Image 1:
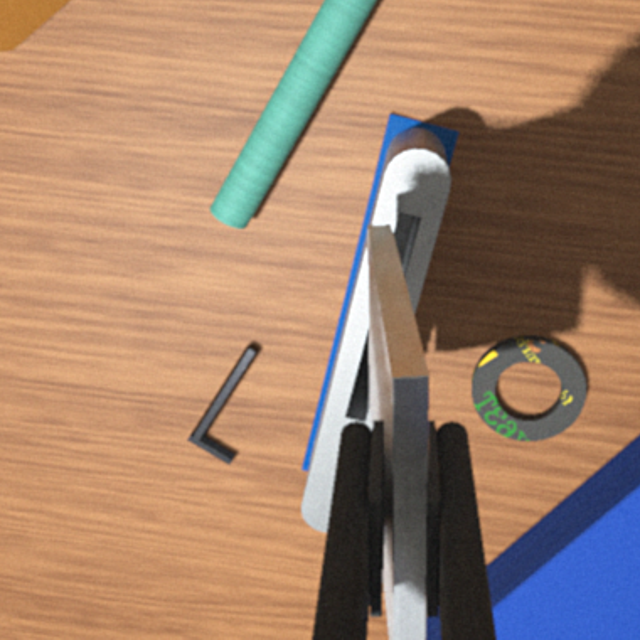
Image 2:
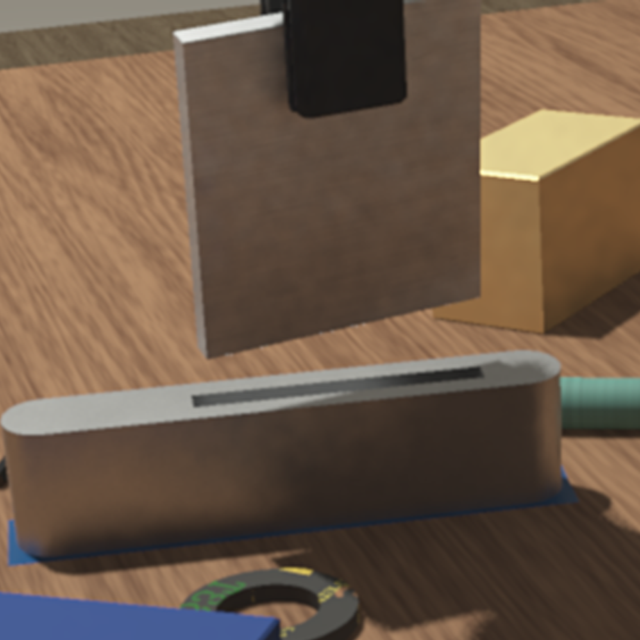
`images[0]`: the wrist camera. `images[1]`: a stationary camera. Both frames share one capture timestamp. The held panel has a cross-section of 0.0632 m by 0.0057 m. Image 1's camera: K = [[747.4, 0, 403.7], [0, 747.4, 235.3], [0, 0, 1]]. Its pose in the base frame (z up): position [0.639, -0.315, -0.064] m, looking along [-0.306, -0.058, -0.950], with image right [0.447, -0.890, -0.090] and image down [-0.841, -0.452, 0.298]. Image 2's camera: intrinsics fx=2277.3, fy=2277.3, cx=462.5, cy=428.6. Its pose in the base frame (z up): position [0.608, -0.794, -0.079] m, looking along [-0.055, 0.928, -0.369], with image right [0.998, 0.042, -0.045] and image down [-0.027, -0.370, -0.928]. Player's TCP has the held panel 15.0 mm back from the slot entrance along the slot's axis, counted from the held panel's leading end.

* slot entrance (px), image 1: (381, 322)
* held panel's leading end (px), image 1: (380, 341)
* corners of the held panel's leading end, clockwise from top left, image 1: (366, 224), (390, 223), (391, 446), (370, 447)
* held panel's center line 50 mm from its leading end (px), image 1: (398, 464)
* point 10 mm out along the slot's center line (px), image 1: (380, 338)
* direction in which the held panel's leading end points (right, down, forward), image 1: [-0.10, -0.34, 0.94]
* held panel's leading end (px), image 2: (342, 322)
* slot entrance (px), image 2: (338, 386)
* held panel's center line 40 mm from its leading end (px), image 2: (335, 153)
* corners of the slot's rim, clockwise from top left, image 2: (191, 395), (479, 365), (485, 377), (193, 407)
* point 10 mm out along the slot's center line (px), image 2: (336, 344)
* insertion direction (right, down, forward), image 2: [0.03, 0.89, 0.45]
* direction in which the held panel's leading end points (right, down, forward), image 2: [0.01, 0.84, 0.54]
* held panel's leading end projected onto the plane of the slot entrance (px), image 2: (345, 385)
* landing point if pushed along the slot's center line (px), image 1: (381, 316)
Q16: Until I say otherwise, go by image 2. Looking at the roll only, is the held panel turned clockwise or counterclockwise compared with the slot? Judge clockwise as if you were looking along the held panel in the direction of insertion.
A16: counterclockwise
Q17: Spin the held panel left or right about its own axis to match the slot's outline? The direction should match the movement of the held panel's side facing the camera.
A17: left
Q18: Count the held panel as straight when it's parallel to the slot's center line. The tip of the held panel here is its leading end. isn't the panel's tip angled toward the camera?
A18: no
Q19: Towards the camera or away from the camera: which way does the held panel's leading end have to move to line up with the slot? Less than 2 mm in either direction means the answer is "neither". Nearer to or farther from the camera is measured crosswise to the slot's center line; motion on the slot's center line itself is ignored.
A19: neither
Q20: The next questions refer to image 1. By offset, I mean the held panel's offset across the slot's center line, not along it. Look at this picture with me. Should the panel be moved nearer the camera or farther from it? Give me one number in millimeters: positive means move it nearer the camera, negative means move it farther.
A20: -2 mm
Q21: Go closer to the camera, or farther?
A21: Farther.
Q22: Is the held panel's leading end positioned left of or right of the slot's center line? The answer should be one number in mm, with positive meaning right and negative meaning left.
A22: 0
